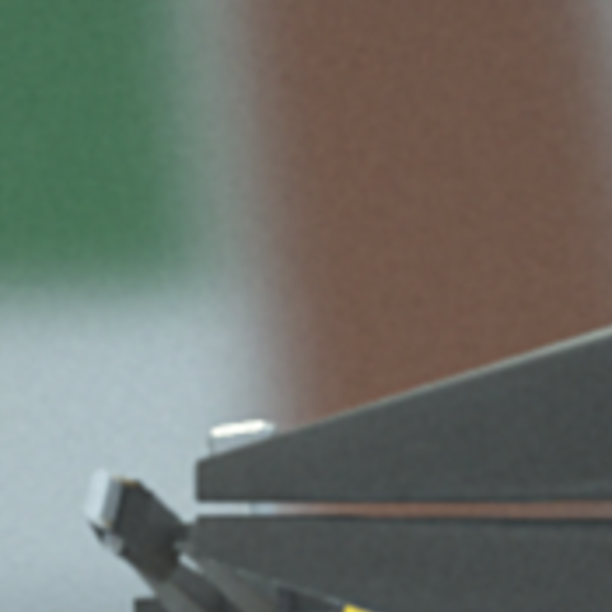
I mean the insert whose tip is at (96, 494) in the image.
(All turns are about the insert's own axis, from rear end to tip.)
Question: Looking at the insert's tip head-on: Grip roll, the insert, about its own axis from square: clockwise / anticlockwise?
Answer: Clockwise
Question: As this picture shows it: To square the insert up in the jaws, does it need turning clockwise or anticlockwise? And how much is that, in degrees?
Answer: Anticlockwise, 16.7 degrees
